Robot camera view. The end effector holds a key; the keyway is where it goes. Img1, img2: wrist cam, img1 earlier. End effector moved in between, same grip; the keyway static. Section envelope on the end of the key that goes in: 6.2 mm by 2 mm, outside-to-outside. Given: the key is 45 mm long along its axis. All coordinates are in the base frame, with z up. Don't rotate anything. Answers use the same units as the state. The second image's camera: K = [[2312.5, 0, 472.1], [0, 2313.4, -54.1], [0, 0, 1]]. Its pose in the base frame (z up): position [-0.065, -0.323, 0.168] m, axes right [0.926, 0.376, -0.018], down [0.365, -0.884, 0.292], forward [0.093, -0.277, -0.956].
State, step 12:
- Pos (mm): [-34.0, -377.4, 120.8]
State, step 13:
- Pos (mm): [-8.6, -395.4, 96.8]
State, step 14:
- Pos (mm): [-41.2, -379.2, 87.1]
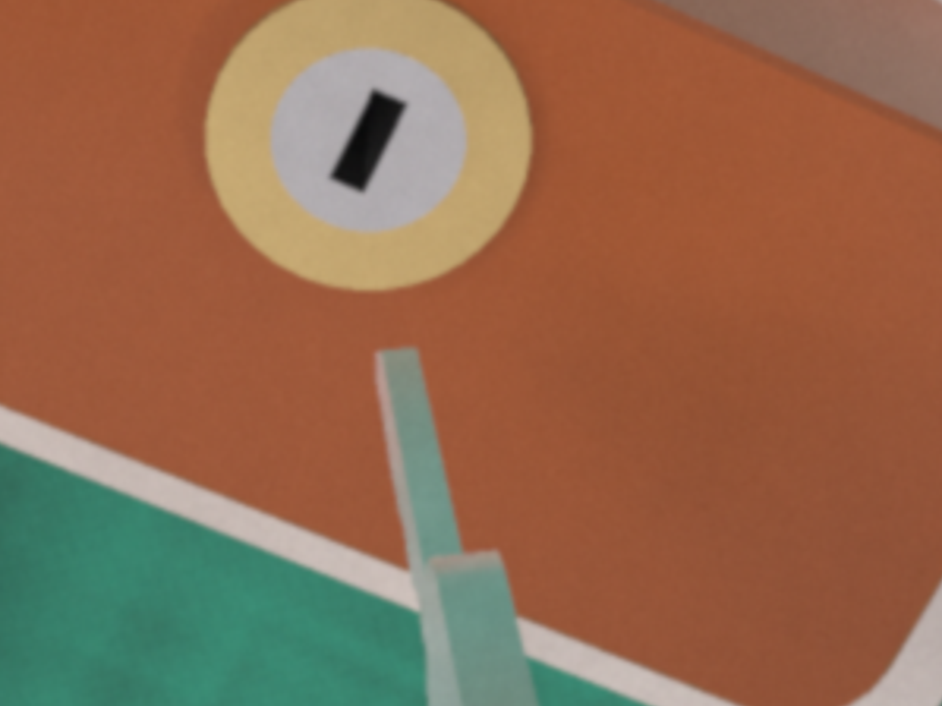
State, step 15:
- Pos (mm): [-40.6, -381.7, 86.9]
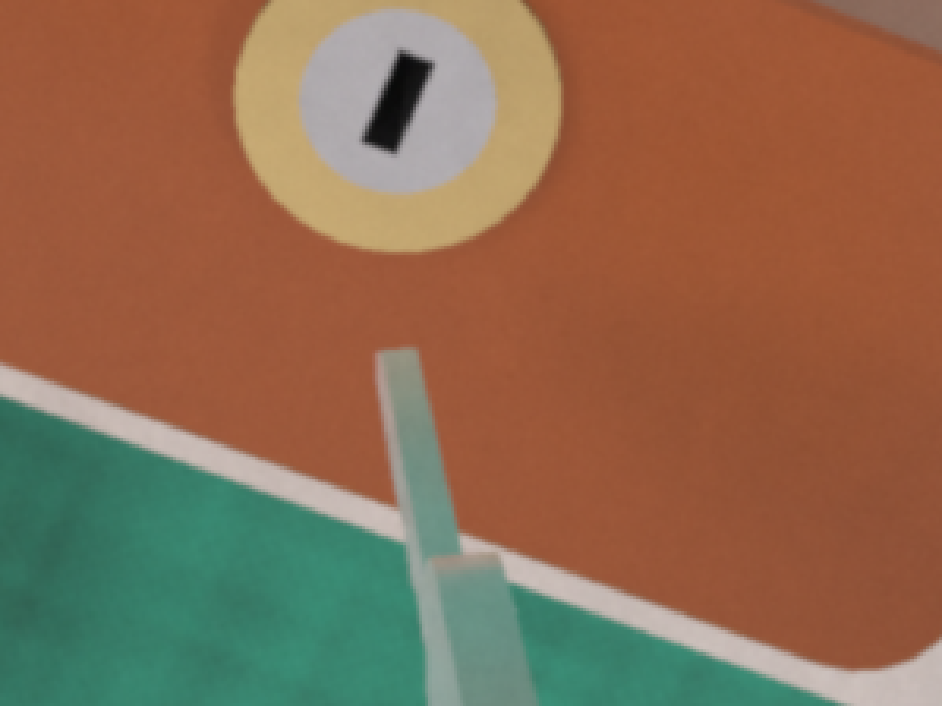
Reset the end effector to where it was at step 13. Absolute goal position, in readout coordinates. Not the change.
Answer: [-8.6, -395.4, 96.8]
